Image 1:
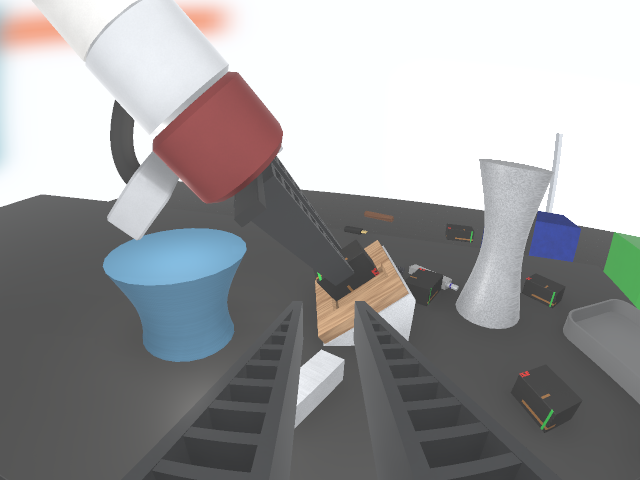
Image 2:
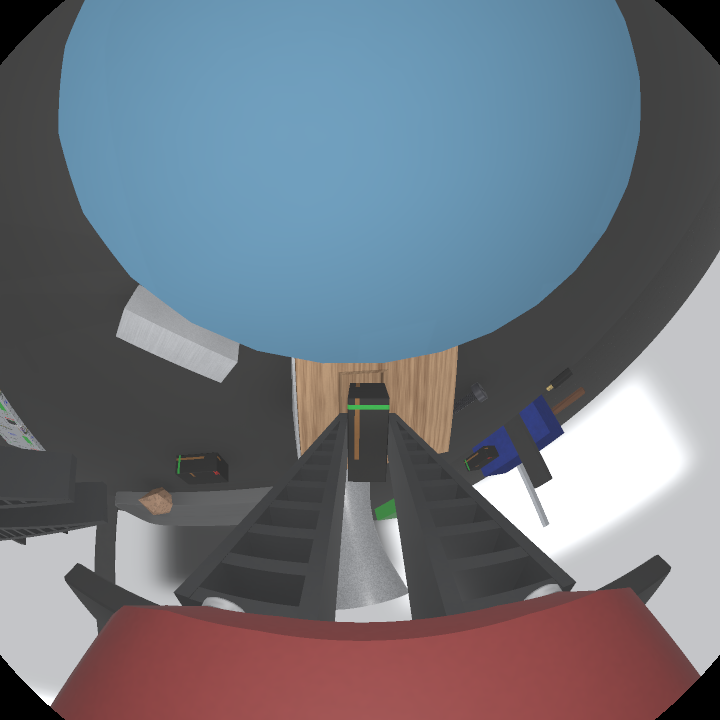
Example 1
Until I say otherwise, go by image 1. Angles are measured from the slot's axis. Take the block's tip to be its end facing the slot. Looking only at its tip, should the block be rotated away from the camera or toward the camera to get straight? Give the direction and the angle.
Toward the camera, 16°
